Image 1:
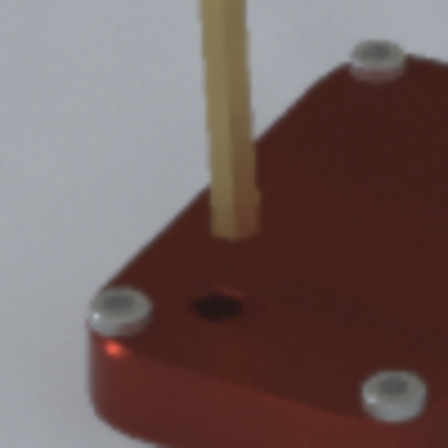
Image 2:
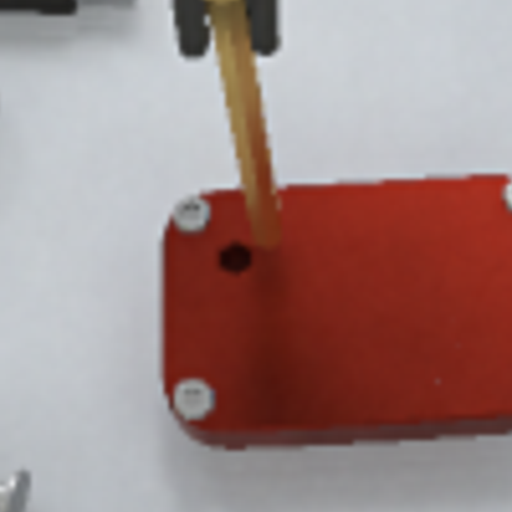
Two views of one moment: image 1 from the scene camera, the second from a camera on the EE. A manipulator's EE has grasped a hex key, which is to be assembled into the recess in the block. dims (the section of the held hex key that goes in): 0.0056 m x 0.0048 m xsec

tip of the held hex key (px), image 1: [235, 228]
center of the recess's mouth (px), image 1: [217, 303]
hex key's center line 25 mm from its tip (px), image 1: [224, 33]
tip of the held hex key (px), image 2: [268, 235]
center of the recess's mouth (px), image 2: [235, 256]
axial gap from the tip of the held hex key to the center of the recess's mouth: 5.9 mm
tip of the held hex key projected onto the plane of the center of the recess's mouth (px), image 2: [269, 249]
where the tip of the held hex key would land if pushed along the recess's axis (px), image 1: [236, 273]
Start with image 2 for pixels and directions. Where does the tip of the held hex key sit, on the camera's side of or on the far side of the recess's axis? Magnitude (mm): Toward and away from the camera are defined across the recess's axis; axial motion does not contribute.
far side, 0.4 mm
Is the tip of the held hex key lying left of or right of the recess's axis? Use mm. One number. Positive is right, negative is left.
6.0
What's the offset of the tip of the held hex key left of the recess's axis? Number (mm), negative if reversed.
-6.0
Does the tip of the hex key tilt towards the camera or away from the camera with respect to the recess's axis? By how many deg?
towards, 1 degree
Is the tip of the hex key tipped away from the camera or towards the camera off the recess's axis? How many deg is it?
towards, 1 degree
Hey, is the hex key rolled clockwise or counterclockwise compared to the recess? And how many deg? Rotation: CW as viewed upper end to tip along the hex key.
Can't tell exactly from this view: somewhere between 13 degrees clockwise and 18 degrees counterclockwise. I'd look again from closer, or from another side.
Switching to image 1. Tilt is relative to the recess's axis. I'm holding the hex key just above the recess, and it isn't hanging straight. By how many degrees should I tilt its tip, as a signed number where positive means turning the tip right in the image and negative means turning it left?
-2°
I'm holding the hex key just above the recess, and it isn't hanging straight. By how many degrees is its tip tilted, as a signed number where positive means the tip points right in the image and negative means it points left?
2°
